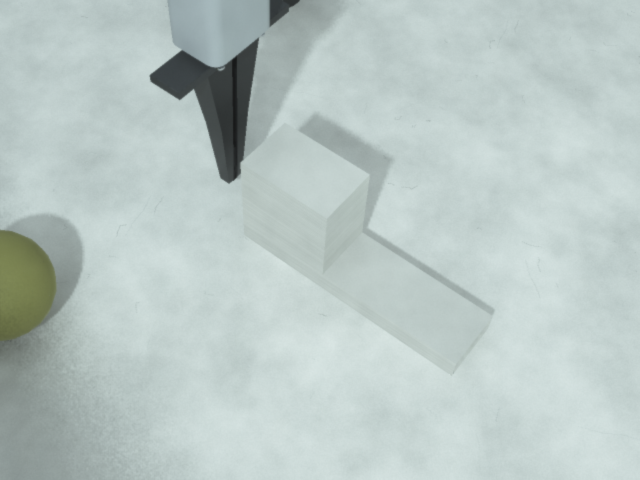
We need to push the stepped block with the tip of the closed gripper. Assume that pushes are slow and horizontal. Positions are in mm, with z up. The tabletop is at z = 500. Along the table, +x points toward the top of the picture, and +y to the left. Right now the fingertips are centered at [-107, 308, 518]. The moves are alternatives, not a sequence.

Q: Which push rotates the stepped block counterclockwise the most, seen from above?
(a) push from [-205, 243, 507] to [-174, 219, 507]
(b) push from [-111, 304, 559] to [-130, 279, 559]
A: (a)

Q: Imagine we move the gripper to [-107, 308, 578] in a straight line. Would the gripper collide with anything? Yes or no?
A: No

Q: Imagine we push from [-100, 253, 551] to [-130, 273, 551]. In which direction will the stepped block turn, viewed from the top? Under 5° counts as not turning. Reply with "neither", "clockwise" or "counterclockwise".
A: counterclockwise

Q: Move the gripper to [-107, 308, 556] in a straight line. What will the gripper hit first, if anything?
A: Nothing

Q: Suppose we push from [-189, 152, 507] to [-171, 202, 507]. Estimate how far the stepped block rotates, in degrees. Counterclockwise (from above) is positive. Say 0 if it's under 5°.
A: -11

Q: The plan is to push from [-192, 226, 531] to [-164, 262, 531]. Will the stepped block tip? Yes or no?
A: No

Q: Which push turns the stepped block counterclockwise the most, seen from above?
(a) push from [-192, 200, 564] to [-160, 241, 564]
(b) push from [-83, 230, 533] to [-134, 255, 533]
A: (b)
